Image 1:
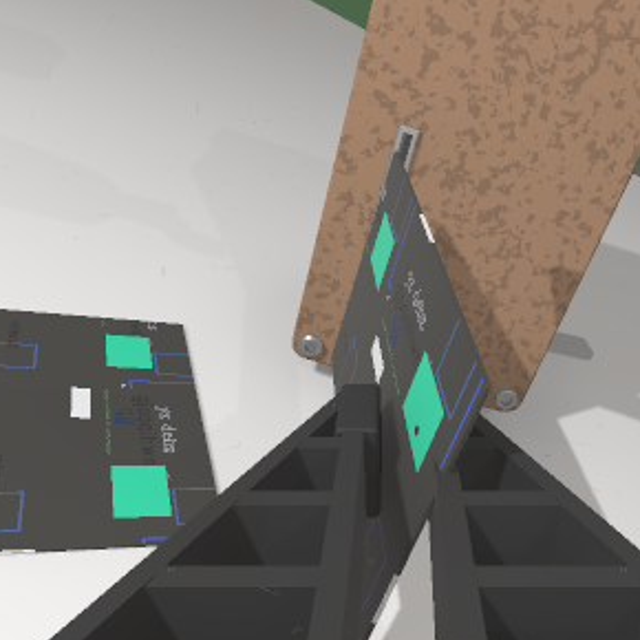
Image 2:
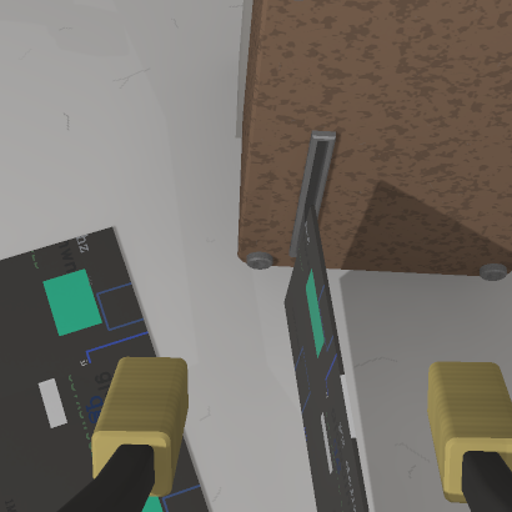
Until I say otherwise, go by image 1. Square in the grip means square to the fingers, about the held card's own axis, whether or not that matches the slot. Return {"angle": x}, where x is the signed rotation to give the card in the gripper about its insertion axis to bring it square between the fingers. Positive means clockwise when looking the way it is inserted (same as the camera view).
{"angle": -18}
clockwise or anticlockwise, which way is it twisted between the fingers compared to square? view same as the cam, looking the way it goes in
clockwise
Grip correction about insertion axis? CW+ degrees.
-18°
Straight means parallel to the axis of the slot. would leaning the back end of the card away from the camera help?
no
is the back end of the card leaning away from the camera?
yes
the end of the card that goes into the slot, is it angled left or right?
left
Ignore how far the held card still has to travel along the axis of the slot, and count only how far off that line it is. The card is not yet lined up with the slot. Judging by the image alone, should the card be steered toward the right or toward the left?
Toward the right
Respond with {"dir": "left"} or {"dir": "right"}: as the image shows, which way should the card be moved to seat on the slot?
{"dir": "right"}
